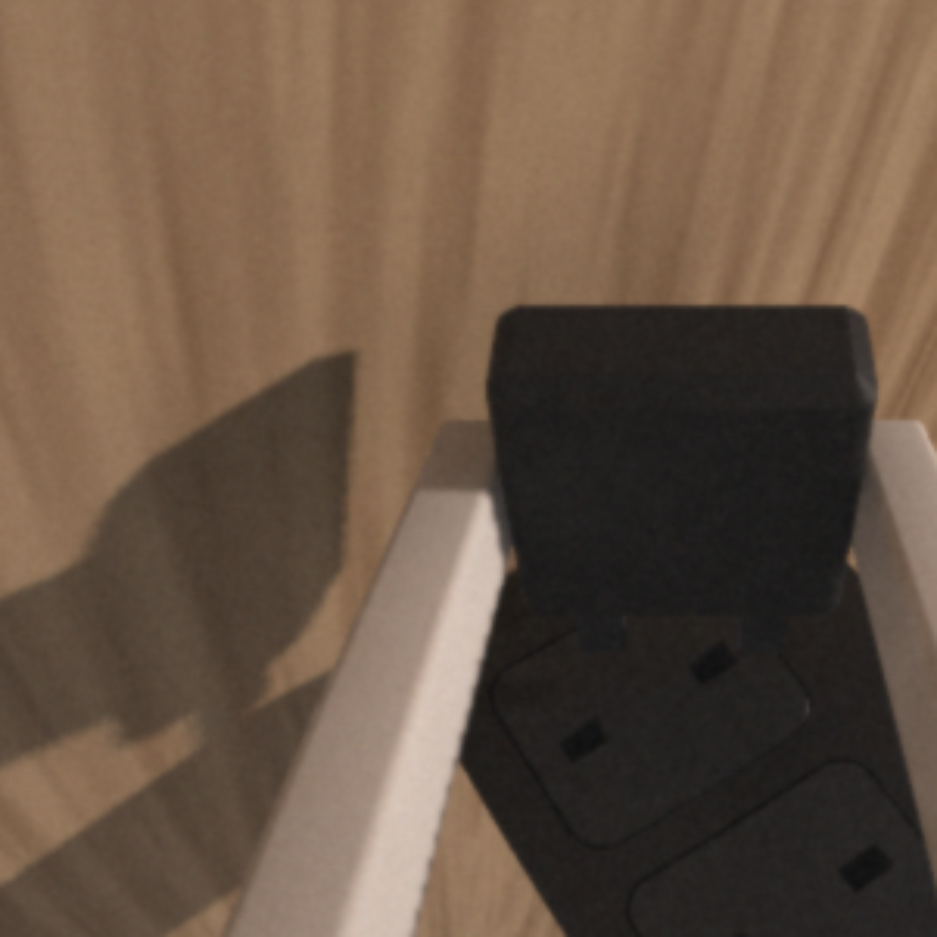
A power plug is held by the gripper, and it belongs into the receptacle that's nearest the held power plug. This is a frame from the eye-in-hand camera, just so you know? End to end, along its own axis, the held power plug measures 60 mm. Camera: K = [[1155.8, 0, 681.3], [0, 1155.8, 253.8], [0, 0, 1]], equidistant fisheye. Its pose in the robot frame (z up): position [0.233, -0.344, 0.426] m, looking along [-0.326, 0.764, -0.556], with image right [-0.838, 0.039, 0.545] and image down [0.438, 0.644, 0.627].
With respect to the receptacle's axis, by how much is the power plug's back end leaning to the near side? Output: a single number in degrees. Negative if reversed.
-9.3
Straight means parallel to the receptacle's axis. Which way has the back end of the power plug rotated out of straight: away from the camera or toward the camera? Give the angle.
Away from the camera, 9.3°
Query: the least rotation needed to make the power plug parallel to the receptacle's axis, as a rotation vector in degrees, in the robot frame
[-7, 0, 7]
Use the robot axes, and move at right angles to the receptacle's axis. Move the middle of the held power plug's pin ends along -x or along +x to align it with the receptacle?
+x
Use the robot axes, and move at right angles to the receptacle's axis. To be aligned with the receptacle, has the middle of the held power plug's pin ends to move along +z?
Yes
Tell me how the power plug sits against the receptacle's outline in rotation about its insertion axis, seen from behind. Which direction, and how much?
Clockwise, 32.8 degrees
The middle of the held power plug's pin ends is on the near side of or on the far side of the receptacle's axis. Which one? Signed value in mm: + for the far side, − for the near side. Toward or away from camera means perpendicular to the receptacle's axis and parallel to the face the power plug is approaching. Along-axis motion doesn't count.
5
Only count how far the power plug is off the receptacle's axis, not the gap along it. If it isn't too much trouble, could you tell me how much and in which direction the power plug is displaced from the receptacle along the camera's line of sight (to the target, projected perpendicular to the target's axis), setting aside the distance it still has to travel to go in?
5 mm away from the camera
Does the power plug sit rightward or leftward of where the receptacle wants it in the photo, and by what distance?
Rightward, 6 mm
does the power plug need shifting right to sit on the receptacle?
no
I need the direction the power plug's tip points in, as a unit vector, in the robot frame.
[0.12, 0.98, 0.12]
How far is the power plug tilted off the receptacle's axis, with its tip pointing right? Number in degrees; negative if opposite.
-3.6
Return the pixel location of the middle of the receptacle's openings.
(648, 701)
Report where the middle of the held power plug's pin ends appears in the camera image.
(681, 642)
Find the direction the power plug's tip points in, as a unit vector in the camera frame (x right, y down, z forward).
[0.00, 0.76, 0.64]
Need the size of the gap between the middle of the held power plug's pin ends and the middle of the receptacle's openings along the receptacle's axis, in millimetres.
9 mm
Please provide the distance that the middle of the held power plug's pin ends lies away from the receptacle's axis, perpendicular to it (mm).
8 mm
